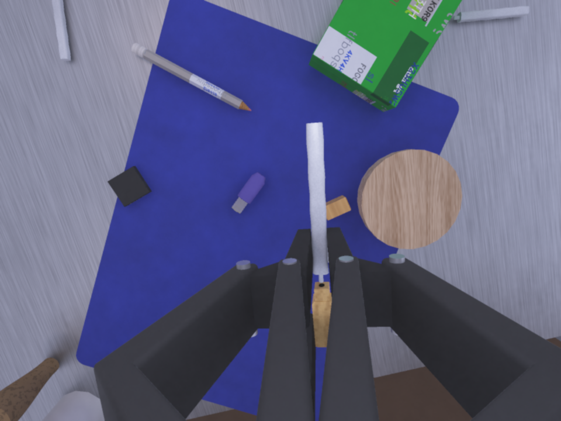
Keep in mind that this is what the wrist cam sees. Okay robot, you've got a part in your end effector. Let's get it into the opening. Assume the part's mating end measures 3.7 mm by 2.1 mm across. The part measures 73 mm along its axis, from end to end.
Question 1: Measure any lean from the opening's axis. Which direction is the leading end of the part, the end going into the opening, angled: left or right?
left
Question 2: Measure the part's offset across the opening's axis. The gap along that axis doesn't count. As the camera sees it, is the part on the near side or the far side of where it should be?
the near side
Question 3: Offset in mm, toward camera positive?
3.5 mm
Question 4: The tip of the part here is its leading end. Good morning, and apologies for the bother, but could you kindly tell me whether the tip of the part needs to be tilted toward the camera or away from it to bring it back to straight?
Toward
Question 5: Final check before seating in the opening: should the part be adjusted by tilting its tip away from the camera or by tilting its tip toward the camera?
It should be adjusted by tilting its tip 3° toward the camera.
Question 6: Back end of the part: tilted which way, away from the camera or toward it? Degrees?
Toward the camera, 3°
